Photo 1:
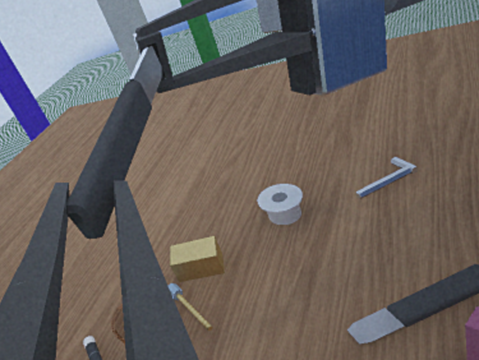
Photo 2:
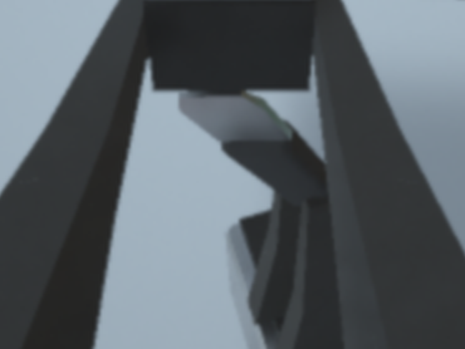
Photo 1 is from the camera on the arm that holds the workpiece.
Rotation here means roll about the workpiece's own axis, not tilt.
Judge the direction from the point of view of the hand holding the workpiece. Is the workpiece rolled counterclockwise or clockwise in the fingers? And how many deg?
28° counterclockwise
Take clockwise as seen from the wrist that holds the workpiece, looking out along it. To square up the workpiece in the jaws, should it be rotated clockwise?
yes
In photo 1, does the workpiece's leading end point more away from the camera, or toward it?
away
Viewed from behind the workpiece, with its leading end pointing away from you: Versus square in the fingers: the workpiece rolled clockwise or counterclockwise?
counterclockwise
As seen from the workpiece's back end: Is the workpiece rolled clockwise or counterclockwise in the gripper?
counterclockwise
